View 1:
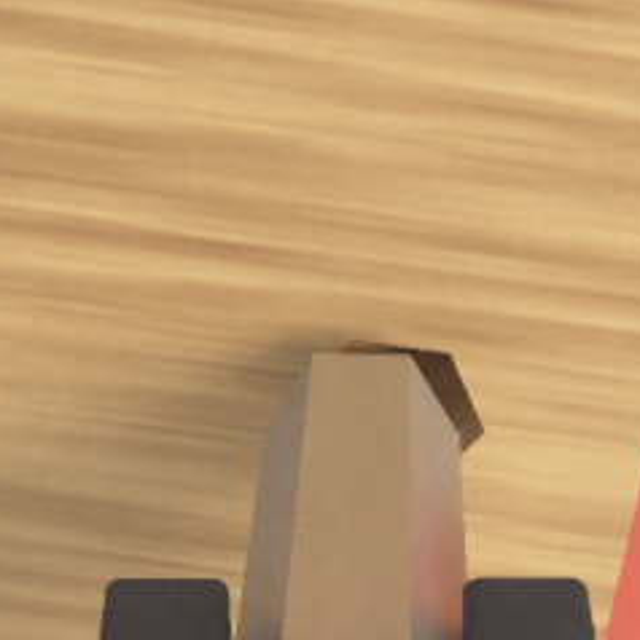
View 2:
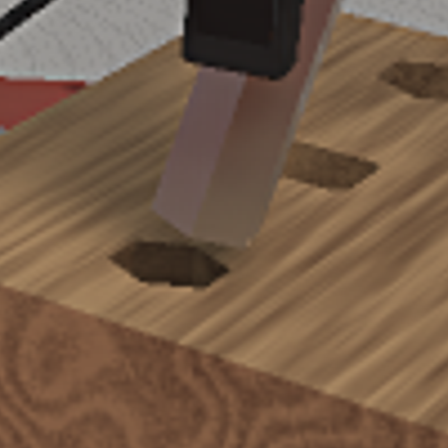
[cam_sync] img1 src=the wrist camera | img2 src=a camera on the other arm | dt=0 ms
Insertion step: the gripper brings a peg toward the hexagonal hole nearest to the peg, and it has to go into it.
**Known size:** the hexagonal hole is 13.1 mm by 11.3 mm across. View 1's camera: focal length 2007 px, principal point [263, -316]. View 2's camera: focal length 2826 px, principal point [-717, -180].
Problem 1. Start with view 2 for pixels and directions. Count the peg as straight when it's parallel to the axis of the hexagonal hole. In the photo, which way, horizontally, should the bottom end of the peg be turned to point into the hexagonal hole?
Right
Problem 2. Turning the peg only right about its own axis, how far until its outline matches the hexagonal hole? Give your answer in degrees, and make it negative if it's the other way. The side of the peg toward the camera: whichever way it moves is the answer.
-10
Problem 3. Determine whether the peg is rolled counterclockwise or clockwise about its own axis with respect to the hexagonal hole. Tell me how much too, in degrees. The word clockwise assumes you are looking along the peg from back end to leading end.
10° counterclockwise
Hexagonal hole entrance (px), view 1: [386, 418]
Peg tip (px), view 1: [362, 434]
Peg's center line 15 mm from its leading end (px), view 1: [355, 567]
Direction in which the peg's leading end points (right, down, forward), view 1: [0.07, -0.12, 0.99]
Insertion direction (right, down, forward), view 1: [0.03, -0.31, 0.95]
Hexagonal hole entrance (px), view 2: [168, 263]
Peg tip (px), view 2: [205, 220]
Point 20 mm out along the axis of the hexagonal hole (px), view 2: [187, 92]
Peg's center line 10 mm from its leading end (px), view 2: [234, 139]
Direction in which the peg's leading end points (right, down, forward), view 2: [-0.20, 0.92, 0.34]
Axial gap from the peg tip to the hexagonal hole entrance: 0.0053 m
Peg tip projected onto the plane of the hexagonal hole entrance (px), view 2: [200, 265]
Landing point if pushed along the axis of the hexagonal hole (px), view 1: [360, 380]
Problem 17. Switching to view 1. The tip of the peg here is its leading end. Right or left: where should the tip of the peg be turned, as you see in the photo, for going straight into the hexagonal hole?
left
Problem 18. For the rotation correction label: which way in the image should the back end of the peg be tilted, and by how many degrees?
Right, 2°
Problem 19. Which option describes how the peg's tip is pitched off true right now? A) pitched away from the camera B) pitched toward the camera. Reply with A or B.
A
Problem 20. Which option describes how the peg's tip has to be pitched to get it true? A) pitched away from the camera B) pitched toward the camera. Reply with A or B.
B
